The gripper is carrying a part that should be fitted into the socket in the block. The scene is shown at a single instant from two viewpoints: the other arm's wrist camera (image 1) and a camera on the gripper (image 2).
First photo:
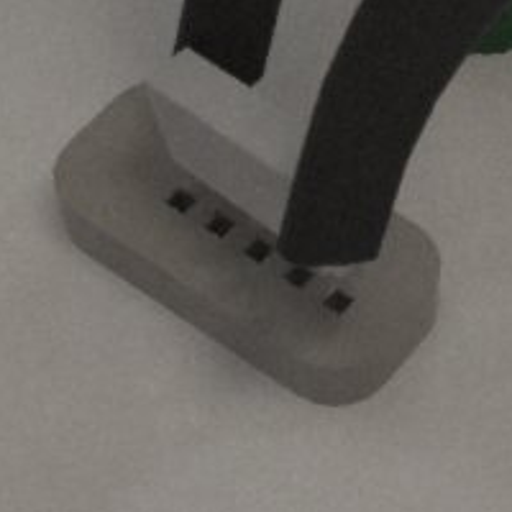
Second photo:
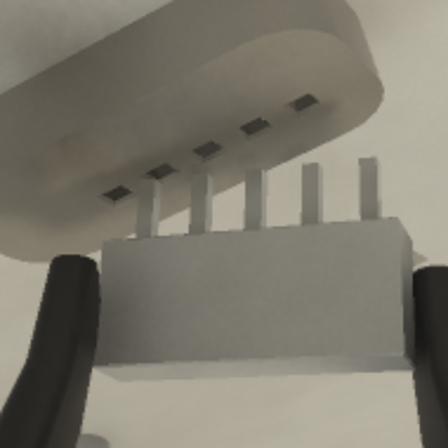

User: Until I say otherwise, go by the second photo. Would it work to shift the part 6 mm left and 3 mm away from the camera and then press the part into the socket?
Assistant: No. Swing the part's rear end 15° right and 6° towards the camera, pivoting on its leading end. Roll it 11° counterclockwise, as seen from its rear end. Then make that move, and slide it straight in.
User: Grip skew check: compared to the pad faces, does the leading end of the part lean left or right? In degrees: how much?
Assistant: 0°
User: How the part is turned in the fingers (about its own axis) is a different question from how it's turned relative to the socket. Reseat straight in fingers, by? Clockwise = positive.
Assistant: +18°
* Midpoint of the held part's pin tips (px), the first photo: [291, 245]
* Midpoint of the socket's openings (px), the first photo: [258, 249]
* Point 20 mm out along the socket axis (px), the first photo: [251, 173]
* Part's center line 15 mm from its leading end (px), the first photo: [266, 176]
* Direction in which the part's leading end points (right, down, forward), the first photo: [0.21, 0.63, 0.75]
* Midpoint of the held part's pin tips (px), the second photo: [256, 171]
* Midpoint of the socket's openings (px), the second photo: [207, 152]
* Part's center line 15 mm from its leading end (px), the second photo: [254, 277]
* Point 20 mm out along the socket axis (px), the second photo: [236, 278]
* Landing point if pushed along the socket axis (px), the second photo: [246, 132]
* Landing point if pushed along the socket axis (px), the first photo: [292, 269]
